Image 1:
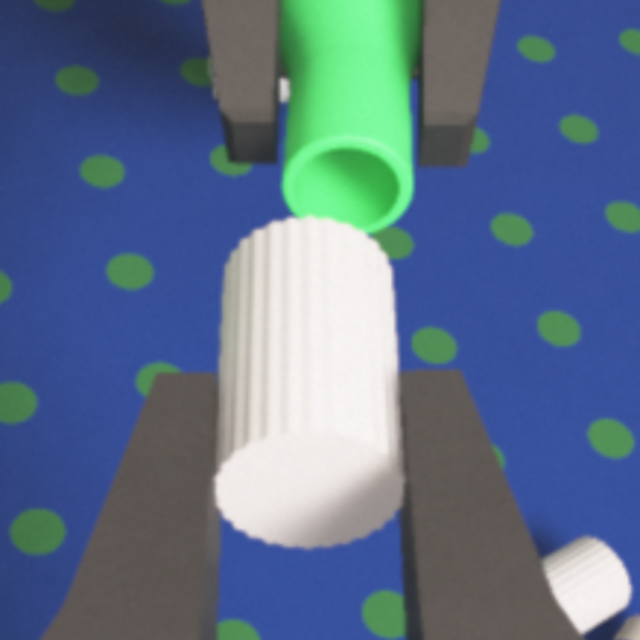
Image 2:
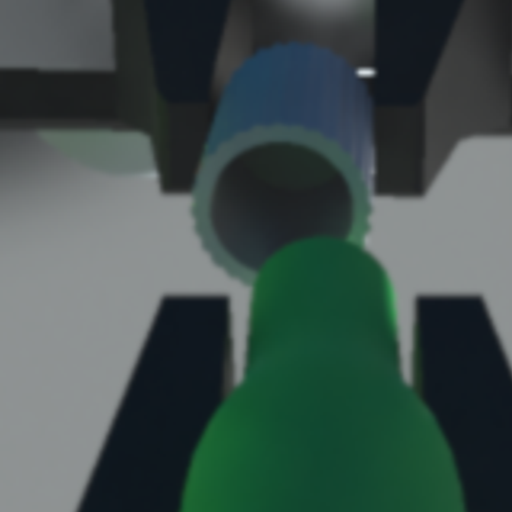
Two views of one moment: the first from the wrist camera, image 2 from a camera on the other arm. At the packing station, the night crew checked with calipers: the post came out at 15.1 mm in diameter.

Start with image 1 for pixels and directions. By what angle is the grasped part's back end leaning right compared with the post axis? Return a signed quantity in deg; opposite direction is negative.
2
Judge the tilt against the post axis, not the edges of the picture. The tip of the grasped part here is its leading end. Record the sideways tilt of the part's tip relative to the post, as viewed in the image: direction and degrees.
Left, 2°
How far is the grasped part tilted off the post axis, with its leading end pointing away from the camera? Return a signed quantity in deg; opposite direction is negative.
0
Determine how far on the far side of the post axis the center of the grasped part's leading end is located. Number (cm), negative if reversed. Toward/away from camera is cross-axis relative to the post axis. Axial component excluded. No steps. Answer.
0.71
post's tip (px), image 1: (347, 189)
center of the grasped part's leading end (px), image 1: (307, 280)
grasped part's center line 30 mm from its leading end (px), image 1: (309, 481)
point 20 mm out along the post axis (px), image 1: (344, 309)
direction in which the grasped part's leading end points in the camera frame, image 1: [-0.02, -0.75, 0.66]
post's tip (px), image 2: (322, 302)
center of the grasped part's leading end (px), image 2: (281, 210)
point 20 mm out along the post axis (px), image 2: (322, 229)
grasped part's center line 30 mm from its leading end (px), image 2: (296, 121)
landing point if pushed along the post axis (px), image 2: (279, 240)
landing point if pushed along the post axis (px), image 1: (309, 233)
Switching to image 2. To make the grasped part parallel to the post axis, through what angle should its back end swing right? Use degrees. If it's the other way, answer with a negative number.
-2
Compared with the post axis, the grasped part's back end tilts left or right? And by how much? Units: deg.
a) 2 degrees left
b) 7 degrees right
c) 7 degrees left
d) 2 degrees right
d
